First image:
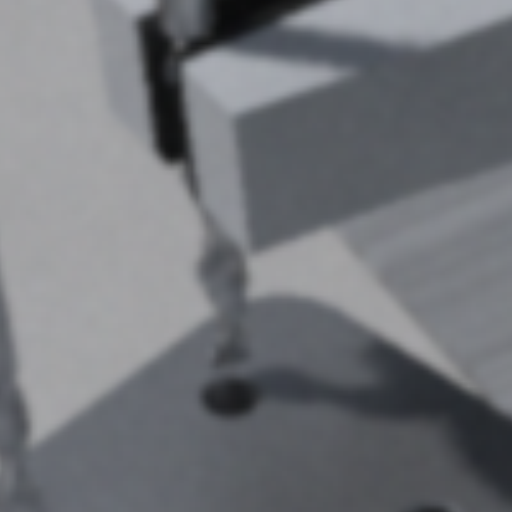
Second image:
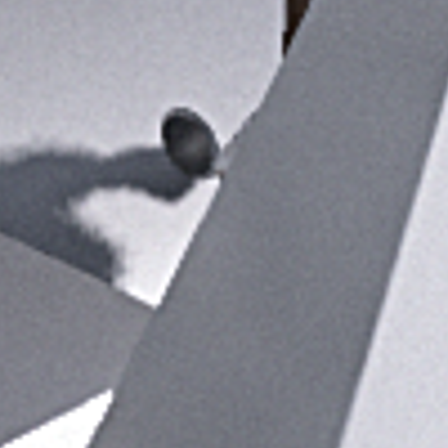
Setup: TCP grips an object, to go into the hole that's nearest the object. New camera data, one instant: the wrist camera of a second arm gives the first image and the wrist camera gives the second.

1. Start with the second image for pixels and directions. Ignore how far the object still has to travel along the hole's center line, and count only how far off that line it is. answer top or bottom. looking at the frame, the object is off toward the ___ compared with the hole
bottom

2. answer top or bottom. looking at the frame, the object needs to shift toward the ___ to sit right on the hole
top

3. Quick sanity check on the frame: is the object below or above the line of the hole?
Below
